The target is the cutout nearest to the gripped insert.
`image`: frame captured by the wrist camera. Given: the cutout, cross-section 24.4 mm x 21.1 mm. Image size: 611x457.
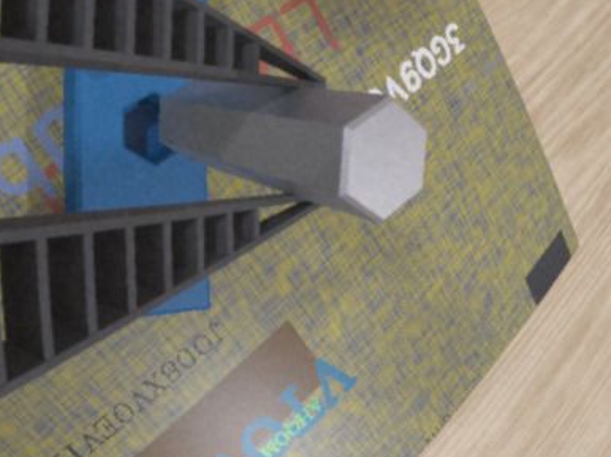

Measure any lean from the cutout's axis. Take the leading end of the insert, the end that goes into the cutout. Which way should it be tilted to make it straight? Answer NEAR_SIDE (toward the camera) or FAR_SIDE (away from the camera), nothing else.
FAR_SIDE

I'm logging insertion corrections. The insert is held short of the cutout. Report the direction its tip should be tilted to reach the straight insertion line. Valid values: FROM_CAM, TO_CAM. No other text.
FROM_CAM

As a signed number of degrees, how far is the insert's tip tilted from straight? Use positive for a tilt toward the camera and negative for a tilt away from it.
+2°

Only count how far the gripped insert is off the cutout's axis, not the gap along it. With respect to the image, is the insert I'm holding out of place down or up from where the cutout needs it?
up

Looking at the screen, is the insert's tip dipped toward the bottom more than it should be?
No

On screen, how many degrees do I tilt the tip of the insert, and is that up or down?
8°, down
